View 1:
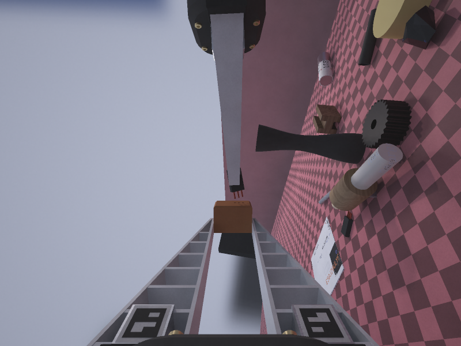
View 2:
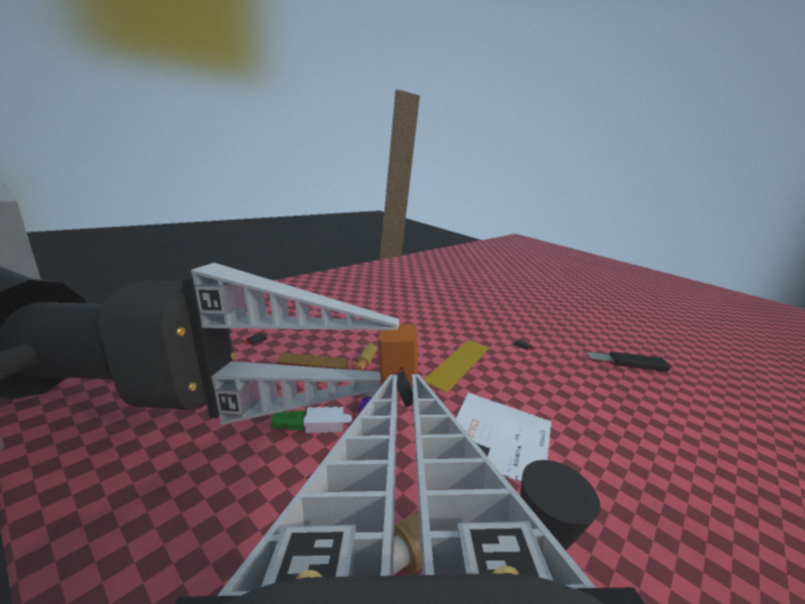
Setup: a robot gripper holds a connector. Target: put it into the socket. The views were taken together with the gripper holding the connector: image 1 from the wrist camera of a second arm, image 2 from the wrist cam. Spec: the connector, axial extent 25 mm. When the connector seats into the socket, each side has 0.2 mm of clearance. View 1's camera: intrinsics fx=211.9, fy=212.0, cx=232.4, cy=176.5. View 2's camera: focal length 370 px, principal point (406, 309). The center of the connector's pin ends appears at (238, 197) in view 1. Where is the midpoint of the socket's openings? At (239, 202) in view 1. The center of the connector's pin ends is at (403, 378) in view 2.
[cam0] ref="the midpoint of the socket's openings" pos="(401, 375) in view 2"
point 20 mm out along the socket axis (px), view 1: (239, 179)
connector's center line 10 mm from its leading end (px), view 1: (236, 186)
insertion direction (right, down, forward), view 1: [0.00, 0.99, 0.12]
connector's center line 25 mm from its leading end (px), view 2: (405, 395)
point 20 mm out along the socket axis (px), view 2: (401, 394)
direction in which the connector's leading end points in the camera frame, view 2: [-0.04, -0.13, 0.99]
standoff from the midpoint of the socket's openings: 4.0 mm
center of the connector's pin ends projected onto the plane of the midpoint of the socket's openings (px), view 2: (403, 374)
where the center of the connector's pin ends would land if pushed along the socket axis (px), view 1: (238, 202)

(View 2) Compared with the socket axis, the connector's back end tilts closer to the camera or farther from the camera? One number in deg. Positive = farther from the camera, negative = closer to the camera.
-10

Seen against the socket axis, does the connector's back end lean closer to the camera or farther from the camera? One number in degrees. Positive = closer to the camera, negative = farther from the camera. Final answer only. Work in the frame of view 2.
10

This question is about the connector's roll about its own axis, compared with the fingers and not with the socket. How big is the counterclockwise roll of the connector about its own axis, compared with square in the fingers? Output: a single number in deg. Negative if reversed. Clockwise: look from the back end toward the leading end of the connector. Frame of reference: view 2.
21

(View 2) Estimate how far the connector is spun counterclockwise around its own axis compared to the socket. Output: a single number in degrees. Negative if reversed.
21

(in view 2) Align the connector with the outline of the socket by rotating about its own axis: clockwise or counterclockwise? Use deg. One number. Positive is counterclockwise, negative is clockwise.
-21
